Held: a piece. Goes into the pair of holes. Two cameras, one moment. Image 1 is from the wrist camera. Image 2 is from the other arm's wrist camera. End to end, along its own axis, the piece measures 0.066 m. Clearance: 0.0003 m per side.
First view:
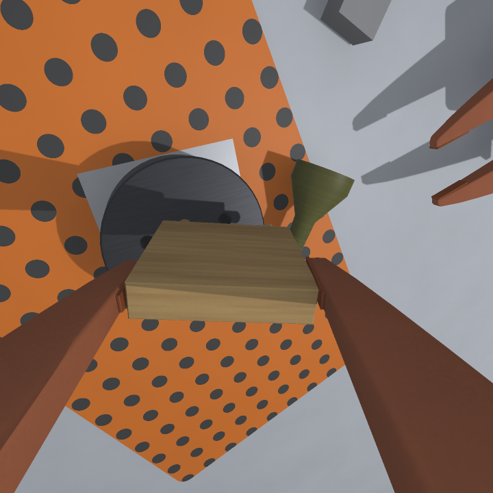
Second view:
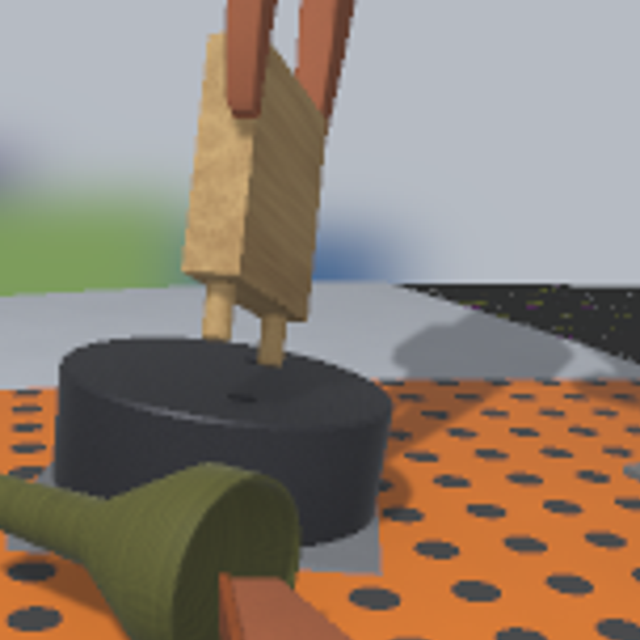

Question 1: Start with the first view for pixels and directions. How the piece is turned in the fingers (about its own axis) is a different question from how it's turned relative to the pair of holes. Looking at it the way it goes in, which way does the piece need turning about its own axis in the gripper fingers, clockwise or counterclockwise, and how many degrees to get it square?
4.8° counterclockwise

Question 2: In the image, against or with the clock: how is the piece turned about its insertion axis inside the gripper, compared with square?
with the clock

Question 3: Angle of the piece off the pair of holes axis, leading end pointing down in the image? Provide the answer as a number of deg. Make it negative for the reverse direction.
-5.6

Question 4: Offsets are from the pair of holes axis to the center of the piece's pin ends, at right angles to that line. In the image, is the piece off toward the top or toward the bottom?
Top

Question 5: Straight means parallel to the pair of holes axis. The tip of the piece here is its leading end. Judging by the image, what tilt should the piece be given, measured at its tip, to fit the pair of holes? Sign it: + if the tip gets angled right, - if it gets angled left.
-17.6°

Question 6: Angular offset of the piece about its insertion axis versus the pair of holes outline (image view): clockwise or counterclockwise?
clockwise

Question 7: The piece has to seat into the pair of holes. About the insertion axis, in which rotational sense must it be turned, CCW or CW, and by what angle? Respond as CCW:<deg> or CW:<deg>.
CCW:14.9

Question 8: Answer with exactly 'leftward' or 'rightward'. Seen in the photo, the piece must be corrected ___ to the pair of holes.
leftward

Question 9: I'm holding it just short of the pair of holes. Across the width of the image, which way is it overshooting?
To the right.
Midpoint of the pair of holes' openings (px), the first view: (187, 230)
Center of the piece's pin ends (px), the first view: (226, 227)
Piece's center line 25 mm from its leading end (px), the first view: (225, 247)
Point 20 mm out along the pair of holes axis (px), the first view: (195, 242)
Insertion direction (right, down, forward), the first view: [-0.35, -0.29, 0.89]
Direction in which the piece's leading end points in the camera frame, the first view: [-0.04, -0.40, 0.92]
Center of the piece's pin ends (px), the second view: (244, 353)
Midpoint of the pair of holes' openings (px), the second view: (250, 378)
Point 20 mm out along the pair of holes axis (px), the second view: (260, 297)
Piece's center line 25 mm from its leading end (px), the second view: (256, 245)
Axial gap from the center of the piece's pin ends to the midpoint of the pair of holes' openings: 9.5 mm
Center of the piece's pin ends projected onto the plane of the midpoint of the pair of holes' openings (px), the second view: (239, 394)
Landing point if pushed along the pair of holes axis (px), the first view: (221, 222)

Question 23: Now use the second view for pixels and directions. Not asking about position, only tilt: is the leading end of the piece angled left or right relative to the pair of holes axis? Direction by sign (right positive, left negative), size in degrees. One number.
0.8

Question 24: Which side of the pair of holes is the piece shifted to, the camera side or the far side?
The camera side, 17.3 mm.

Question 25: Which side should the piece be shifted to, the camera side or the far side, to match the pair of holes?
The far side, 17.3 mm.
